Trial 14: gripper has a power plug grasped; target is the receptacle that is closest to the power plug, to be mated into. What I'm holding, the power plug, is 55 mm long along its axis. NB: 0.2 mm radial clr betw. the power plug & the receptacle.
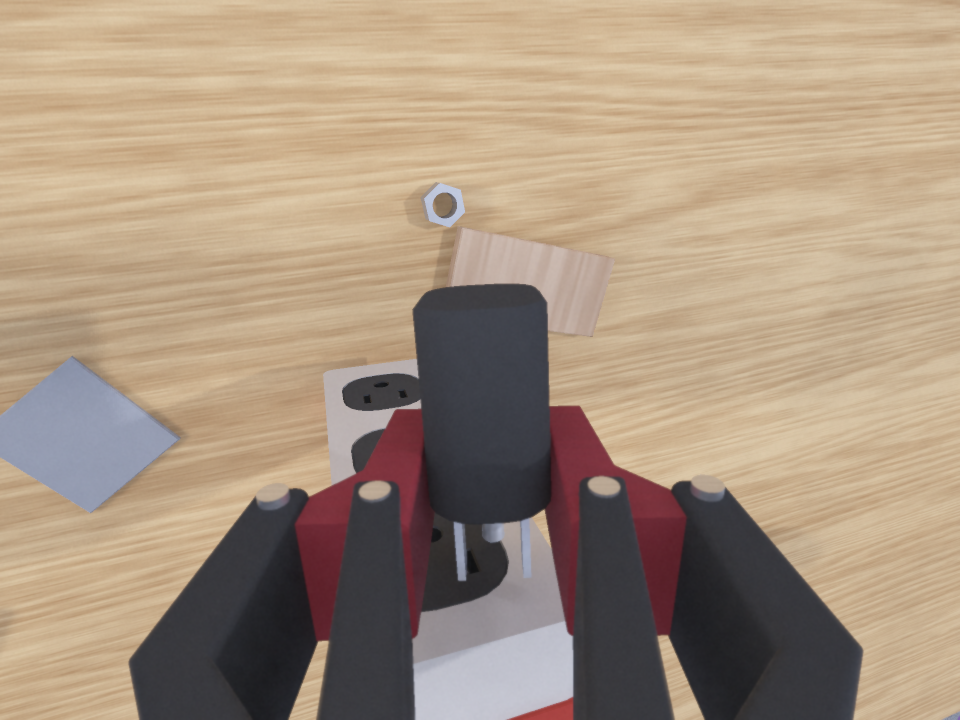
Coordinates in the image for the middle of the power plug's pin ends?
[494, 554]

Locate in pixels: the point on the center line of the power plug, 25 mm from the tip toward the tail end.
[487, 444]

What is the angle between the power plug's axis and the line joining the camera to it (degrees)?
54.2 degrees

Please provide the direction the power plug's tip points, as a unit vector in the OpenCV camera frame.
[0.06, 0.96, 0.27]

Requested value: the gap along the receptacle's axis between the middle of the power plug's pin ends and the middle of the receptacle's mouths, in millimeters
2.4 mm

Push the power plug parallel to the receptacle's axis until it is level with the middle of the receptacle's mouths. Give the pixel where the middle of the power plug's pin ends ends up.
[494, 563]

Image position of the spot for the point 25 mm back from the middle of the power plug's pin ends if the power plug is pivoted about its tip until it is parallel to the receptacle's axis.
[492, 450]

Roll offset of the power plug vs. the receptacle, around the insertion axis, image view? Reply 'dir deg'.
cw 17.2

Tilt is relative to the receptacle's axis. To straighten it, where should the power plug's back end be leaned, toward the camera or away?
It should be leaned toward the camera.

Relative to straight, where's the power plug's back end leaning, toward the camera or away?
It's leaning away from the camera.

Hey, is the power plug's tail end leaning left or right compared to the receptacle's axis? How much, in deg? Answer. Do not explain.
Left, 1.4 degrees

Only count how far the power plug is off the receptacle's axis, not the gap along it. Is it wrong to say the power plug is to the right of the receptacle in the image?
No

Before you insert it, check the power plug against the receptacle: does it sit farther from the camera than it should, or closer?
Closer

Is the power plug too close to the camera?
Yes.
